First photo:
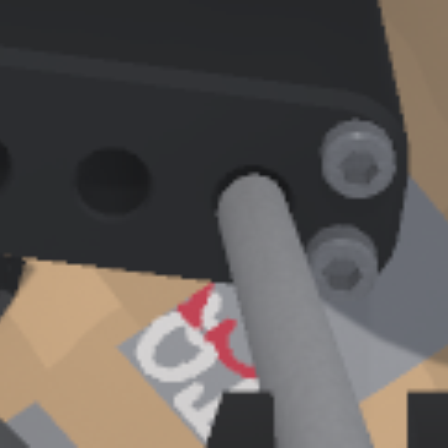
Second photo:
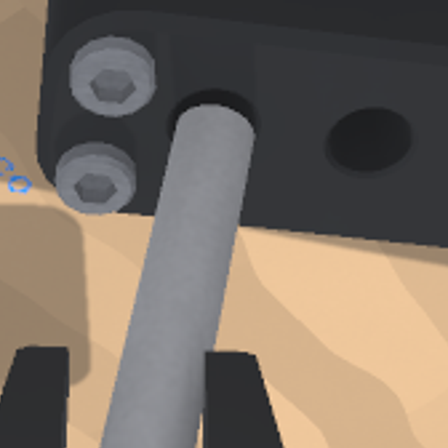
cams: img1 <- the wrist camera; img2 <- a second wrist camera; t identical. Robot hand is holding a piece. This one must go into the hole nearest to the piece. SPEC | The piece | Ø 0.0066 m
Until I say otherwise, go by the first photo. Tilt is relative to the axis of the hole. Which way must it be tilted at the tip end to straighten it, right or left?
right

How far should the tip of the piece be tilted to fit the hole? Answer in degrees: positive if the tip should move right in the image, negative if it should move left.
+10.8°

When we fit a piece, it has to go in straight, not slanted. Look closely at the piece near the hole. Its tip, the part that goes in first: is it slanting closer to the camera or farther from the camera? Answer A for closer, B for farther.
B

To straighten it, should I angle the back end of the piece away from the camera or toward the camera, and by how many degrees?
Away from the camera, 8.1 degrees
